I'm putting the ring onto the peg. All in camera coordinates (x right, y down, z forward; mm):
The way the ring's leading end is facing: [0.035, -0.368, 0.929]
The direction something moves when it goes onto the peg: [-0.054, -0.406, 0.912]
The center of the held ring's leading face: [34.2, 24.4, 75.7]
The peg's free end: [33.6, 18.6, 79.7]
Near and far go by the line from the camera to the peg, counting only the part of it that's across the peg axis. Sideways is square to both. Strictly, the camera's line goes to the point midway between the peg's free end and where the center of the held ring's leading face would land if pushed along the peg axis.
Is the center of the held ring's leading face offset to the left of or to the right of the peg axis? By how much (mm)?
left, 1.9 mm

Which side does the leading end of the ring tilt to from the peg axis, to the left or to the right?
right

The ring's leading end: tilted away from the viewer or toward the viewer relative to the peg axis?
away
